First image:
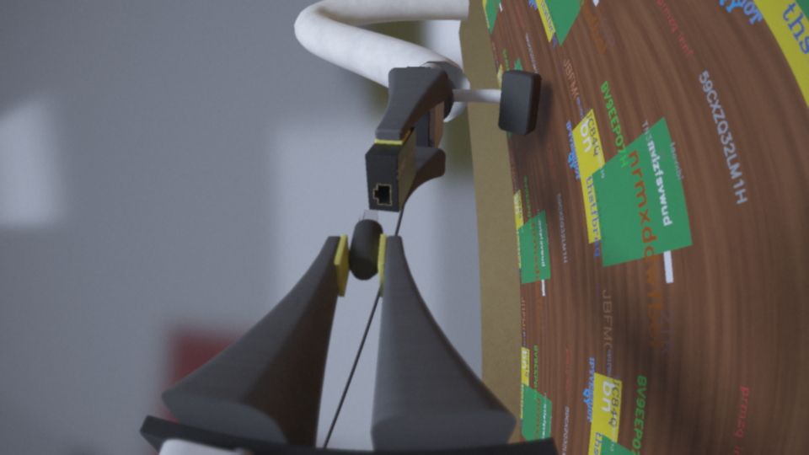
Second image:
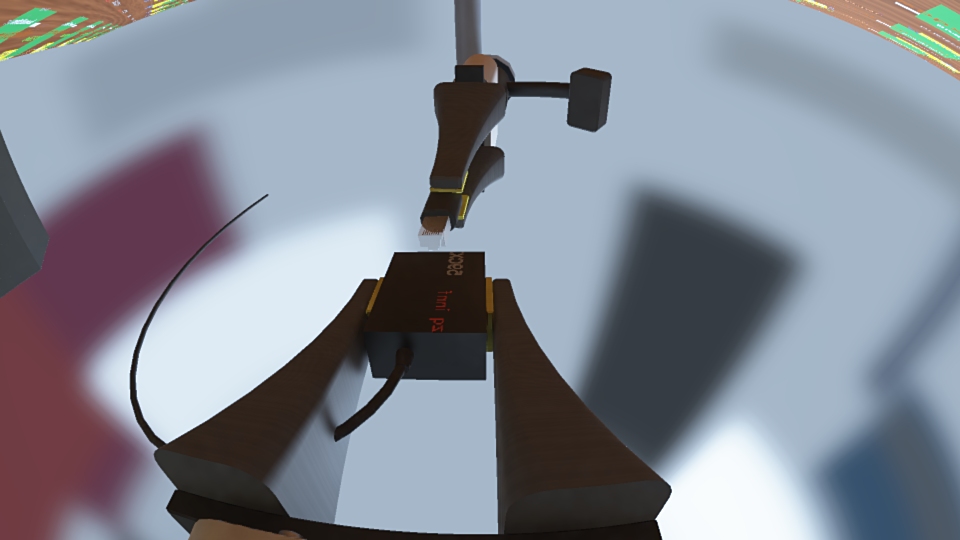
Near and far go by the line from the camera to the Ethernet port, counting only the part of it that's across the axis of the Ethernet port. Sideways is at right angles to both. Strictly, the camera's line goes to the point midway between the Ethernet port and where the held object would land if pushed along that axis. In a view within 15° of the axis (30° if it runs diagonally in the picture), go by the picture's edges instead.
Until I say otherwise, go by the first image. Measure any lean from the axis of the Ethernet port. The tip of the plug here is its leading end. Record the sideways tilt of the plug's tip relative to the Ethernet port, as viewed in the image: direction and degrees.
Left, 9°
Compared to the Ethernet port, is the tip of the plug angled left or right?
Left.
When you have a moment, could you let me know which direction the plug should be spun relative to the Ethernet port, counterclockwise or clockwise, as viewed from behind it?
Counterclockwise
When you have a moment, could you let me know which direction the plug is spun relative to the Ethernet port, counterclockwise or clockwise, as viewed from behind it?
Clockwise
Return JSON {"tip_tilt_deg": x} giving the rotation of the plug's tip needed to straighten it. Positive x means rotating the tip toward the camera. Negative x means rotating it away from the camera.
{"tip_tilt_deg": 12}
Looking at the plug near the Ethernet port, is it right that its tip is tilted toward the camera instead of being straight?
No
